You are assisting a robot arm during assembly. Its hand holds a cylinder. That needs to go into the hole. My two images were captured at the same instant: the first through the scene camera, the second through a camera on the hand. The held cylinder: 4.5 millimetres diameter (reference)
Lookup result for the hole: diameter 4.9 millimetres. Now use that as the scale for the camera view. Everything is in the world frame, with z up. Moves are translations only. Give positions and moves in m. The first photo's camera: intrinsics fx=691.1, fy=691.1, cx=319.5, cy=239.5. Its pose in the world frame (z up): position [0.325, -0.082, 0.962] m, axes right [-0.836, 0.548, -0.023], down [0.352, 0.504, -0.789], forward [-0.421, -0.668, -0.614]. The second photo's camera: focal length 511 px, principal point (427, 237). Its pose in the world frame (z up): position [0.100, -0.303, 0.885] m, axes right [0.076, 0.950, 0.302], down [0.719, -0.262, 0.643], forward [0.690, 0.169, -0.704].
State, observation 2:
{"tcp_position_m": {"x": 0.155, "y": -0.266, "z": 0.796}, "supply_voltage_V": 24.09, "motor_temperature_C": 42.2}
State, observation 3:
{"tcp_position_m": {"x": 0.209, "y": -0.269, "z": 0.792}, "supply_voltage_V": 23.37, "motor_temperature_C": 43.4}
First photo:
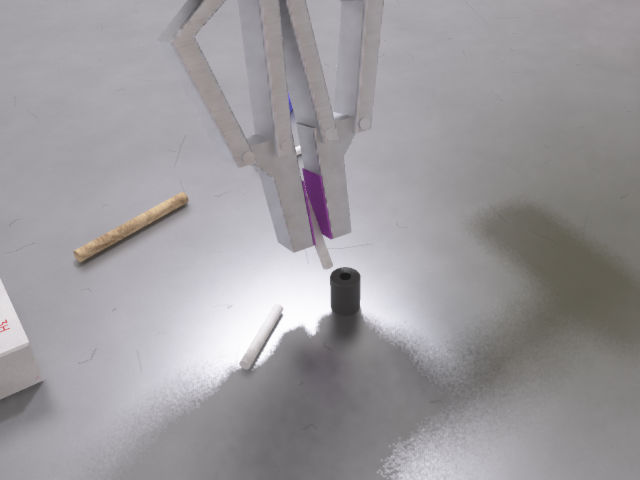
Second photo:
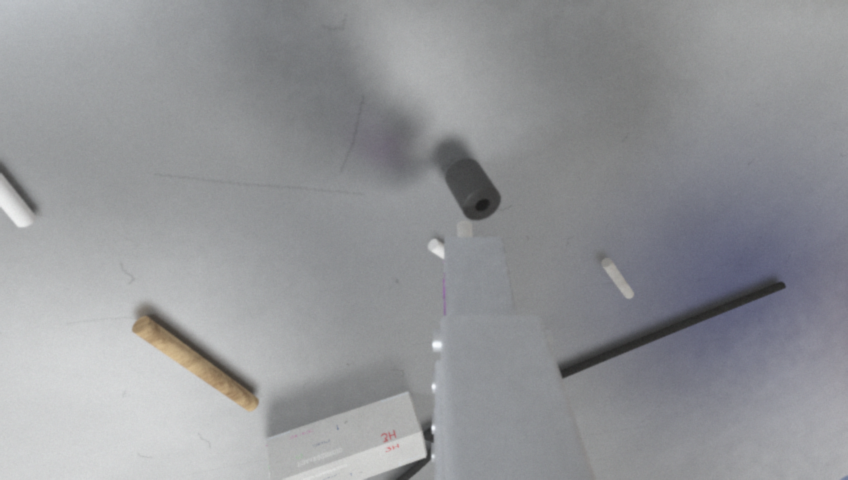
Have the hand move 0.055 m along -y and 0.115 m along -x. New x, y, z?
{"x": 0.094, "y": -0.324, "z": 0.792}

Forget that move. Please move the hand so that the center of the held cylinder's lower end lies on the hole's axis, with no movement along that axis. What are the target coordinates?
{"x": 0.205, "y": -0.262, "z": 0.792}

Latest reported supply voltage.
23.37 V

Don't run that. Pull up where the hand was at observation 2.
{"x": 0.155, "y": -0.266, "z": 0.796}
